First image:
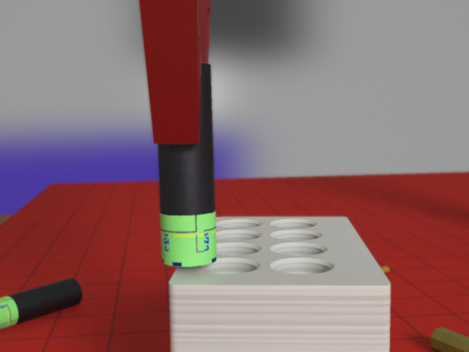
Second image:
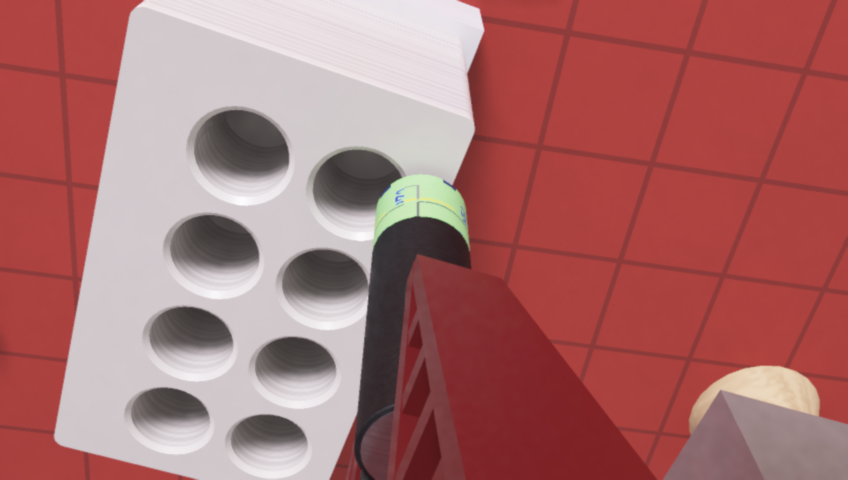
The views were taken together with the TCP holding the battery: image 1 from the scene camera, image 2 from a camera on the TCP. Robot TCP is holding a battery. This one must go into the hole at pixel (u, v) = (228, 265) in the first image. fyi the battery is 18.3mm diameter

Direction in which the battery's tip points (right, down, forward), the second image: [-0.01, -0.52, 0.85]
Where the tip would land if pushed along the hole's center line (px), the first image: [189, 266]
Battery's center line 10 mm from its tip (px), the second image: [421, 239]
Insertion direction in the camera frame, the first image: [0.01, 0.99, 0.12]

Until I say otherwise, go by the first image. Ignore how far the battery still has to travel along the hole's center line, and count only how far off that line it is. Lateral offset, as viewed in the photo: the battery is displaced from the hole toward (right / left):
Left

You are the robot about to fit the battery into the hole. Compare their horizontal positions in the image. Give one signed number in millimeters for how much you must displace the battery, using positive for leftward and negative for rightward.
-13.1 mm
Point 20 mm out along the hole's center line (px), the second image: [350, 244]
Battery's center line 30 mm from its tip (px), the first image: [186, 171]
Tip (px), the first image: [189, 261]
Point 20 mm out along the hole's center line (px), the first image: [228, 206]
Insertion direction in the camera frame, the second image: [0.00, -0.50, 0.87]
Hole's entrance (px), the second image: [358, 194]

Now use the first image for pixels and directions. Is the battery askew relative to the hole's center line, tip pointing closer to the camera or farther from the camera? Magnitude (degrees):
Closer, 2°

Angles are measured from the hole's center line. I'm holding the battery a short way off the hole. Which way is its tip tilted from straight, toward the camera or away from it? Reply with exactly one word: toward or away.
toward
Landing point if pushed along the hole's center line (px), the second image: [421, 210]
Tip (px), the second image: [421, 213]
